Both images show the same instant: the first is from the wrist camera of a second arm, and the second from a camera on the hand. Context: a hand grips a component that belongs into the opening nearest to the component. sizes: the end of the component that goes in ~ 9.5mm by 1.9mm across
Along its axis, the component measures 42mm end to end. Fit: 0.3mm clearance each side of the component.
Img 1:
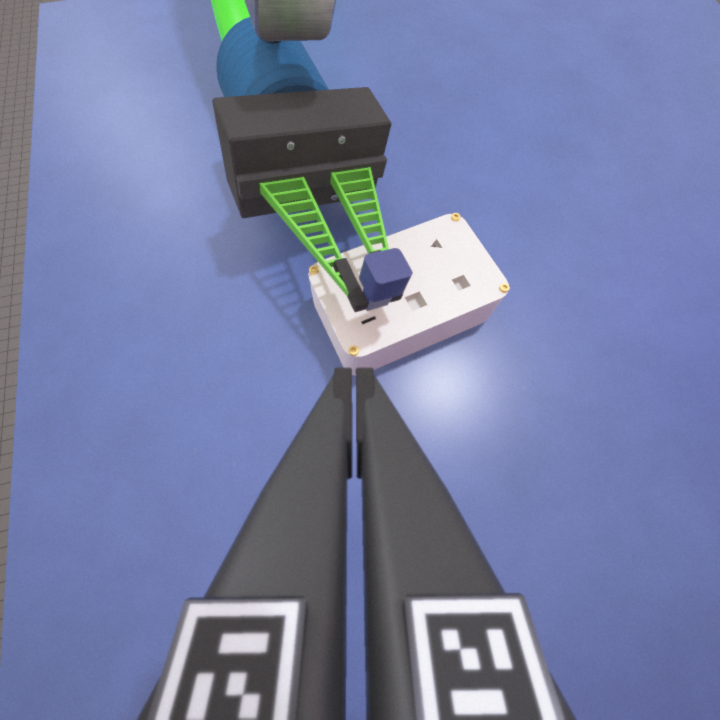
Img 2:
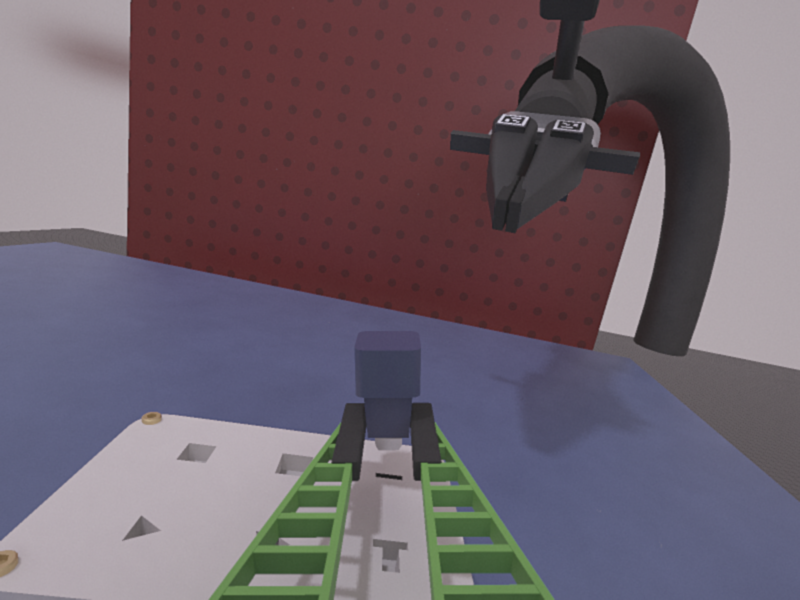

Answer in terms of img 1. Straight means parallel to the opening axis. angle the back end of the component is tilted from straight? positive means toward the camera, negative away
-4.7°
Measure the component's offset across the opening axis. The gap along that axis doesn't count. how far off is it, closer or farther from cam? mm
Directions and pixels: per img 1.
farther, 1.7 mm
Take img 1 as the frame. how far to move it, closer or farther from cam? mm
closer, 1.7 mm
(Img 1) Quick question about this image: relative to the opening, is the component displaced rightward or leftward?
It's displaced rightward.
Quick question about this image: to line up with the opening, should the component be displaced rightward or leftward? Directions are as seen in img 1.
It should be displaced leftward.
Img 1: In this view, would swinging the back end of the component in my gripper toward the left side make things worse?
No
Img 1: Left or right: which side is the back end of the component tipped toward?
Right
